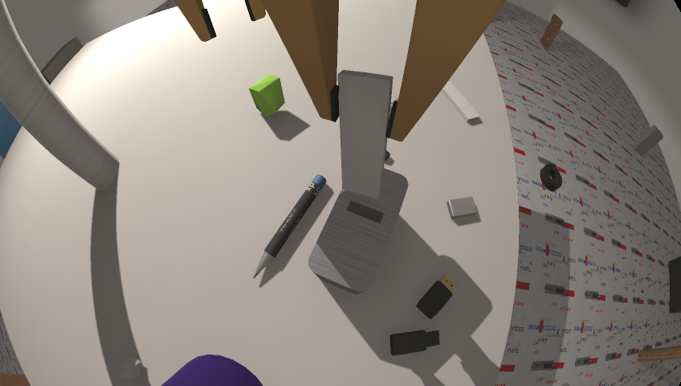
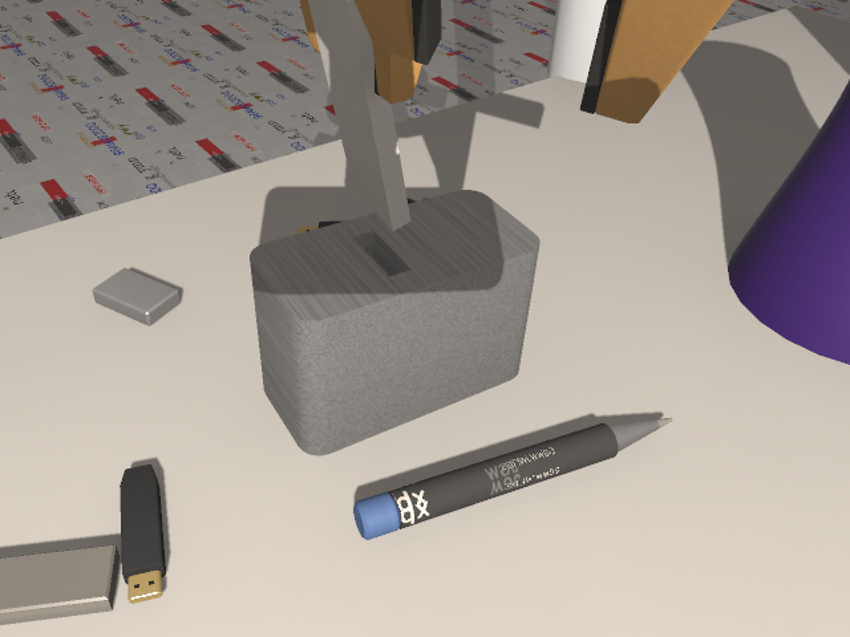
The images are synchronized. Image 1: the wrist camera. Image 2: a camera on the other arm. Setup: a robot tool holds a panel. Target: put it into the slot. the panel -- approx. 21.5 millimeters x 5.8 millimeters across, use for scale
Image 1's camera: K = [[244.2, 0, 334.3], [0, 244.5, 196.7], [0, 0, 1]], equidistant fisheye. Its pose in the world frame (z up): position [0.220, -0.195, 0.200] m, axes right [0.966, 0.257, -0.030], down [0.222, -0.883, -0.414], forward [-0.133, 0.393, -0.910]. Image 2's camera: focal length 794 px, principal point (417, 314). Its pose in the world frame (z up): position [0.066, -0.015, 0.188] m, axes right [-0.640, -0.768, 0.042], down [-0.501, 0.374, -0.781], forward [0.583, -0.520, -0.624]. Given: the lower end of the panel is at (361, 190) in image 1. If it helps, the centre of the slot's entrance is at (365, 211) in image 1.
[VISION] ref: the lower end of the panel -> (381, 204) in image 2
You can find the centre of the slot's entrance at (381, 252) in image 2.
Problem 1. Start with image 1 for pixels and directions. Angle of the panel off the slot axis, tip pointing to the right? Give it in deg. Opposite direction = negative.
5
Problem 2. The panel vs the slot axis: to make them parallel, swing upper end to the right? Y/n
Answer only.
Yes
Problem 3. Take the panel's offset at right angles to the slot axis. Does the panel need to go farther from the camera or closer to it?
Closer to the camera, by 4.3 mm.
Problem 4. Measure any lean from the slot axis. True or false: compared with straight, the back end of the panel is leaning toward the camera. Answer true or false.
false
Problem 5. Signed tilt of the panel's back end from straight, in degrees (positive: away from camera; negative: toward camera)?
+16°
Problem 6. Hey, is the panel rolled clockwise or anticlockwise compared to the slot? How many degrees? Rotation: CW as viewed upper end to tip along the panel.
Anticlockwise, 2°
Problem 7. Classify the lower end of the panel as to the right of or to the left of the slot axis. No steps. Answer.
Left
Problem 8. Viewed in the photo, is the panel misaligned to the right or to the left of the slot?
Left
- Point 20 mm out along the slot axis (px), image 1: (368, 199)
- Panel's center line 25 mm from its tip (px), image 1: (363, 156)
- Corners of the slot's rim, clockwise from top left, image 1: (350, 200), (384, 213), (380, 223), (346, 210)
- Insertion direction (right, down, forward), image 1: [0.03, 0.41, 0.91]
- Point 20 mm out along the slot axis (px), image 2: (382, 194)
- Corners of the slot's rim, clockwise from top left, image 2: (352, 237), (373, 231), (411, 269), (389, 276)
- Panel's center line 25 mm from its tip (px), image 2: (366, 134)
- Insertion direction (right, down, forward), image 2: [-0.04, 0.78, 0.62]
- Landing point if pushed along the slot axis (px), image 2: (380, 265)
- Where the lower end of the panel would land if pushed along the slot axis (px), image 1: (359, 204)
